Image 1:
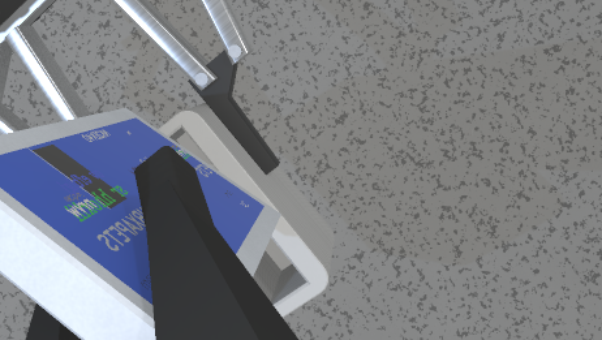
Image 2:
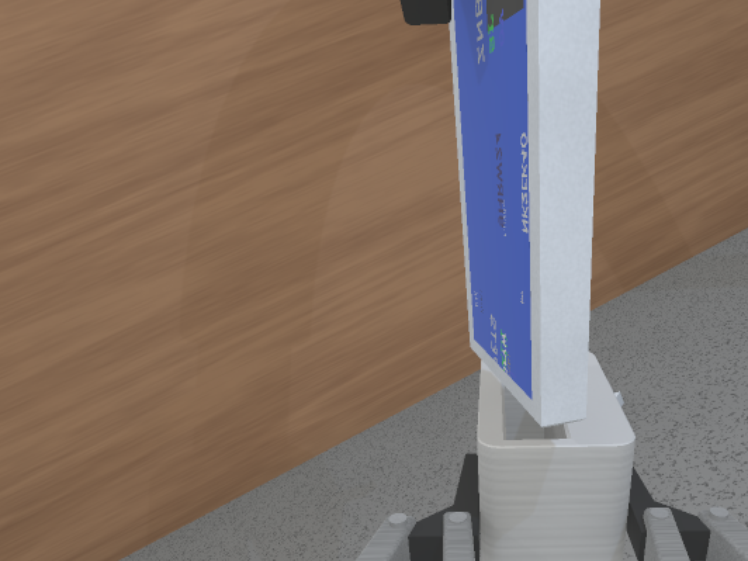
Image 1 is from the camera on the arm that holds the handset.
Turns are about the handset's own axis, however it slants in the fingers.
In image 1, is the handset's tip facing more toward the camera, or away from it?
Away
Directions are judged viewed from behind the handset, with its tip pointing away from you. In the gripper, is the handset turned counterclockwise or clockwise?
Counterclockwise
